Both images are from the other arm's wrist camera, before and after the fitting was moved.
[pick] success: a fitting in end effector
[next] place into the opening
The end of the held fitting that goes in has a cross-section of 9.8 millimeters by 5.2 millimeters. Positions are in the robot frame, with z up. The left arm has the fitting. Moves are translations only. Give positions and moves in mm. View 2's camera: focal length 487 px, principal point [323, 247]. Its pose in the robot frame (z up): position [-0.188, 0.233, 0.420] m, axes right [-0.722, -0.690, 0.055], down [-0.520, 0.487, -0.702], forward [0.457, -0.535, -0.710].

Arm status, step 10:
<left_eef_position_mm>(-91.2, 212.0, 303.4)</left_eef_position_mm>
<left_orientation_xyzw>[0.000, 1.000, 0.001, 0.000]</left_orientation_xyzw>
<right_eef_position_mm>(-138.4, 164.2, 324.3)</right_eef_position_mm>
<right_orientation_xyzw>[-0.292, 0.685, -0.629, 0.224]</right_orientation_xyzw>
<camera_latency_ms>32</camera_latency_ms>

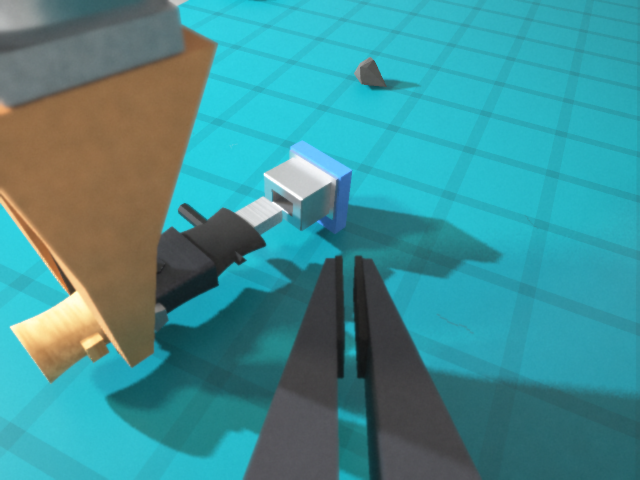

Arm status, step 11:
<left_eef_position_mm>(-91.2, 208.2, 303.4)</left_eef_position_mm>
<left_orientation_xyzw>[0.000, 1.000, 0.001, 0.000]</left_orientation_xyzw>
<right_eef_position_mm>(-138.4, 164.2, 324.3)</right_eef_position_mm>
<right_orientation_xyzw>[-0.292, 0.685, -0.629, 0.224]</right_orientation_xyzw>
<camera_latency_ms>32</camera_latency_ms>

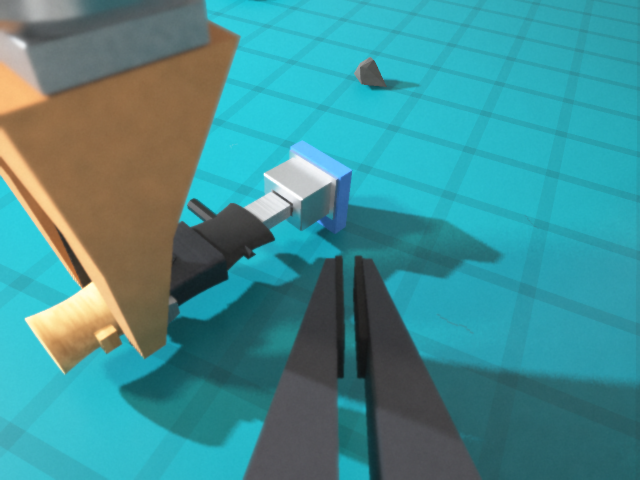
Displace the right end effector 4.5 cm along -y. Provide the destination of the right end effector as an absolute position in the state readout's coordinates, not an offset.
(-138.4, 119.2, 324.3)
